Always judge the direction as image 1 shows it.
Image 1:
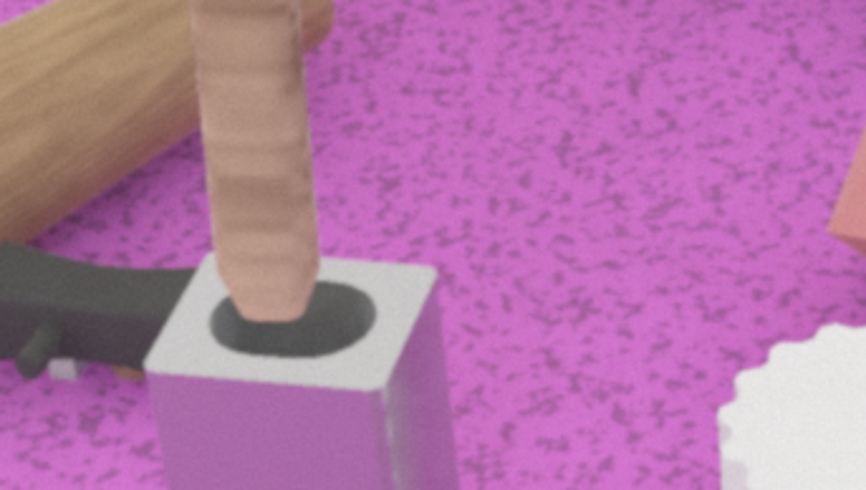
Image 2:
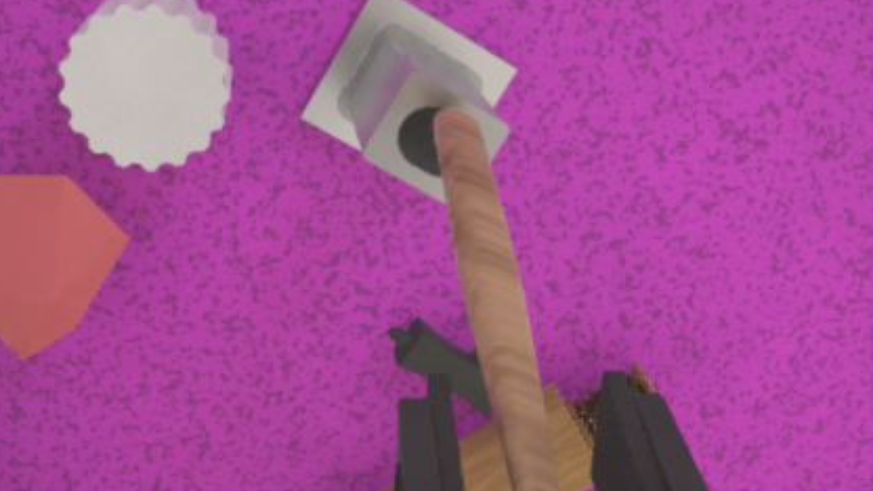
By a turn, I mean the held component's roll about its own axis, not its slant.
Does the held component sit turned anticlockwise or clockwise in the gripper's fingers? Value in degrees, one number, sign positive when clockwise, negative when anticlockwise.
28
